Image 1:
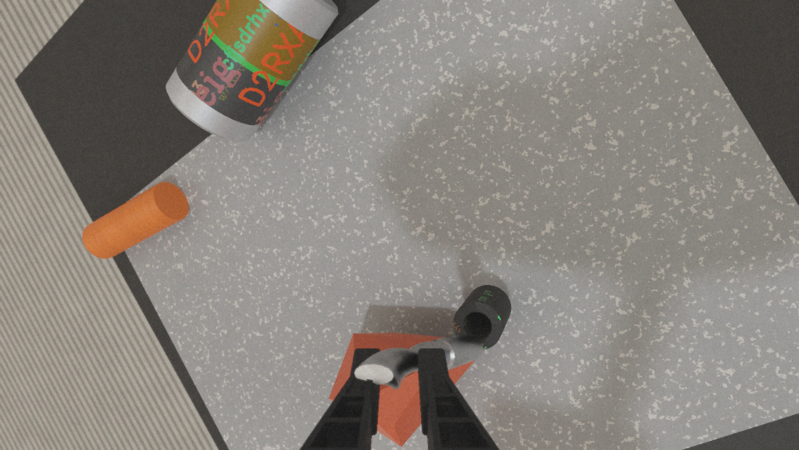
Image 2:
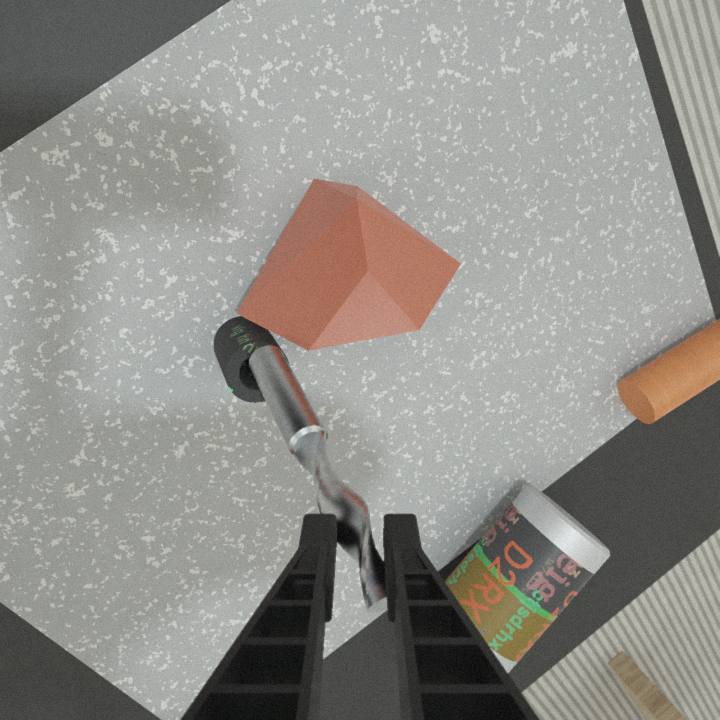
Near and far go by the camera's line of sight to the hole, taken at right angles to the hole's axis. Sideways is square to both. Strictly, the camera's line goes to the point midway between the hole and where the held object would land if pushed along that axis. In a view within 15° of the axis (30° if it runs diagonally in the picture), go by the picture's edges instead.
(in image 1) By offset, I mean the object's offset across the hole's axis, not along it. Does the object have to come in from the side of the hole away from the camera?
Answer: Yes

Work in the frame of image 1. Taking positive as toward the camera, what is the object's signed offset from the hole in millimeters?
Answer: -8.0 mm

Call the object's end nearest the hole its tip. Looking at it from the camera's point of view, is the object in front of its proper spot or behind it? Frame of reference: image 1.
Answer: behind

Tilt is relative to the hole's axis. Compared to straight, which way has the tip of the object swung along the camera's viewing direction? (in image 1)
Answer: Away from the camera

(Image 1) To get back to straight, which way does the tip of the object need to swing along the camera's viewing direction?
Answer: Toward the camera

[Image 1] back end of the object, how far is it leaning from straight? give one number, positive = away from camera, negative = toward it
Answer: -12°

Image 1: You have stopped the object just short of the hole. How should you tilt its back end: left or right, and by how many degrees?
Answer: Right, 11°

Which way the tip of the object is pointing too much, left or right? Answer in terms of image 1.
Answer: It points too much to the right.
